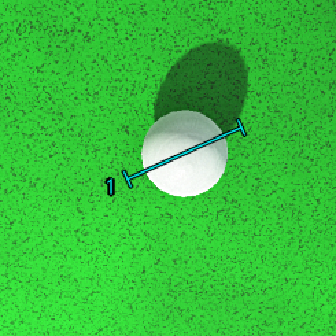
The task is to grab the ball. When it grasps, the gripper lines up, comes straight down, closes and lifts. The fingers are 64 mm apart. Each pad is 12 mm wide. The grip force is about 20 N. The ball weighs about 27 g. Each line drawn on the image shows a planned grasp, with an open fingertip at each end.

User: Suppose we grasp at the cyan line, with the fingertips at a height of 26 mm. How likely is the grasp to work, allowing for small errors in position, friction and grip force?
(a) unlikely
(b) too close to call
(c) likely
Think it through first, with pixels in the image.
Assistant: Open fingertips: [127, 179] and [241, 127]
Way in: clear.
The fingers overlap it by 18 mm from their tips.
Width at the pads: 42 mm
Once gripped, the pads press on it about 10° from head-on.
Weight: about 27 g
Center of mass: [184, 153], 2 mm horizontally from the middle of where it's gripped
The pads can hold that.
Answer: c
